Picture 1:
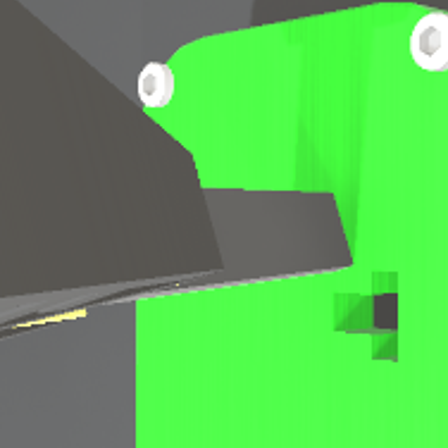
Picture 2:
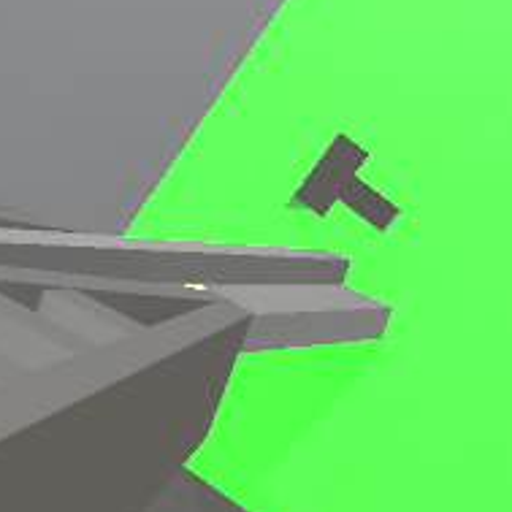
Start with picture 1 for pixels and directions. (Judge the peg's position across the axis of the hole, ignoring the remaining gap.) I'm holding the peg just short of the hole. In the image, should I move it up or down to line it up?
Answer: down

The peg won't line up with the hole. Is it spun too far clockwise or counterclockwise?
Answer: It's spun 17° too far counterclockwise.

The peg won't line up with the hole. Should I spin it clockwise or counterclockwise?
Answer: Spin it 17° clockwise.

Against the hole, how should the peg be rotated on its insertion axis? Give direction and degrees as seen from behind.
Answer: Clockwise 17°

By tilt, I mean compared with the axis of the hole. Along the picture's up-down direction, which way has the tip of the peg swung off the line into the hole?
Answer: Upward

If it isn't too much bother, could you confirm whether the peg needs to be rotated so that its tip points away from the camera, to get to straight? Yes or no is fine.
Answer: No

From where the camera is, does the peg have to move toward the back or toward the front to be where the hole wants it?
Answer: front

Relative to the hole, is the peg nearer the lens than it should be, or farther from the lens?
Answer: Farther
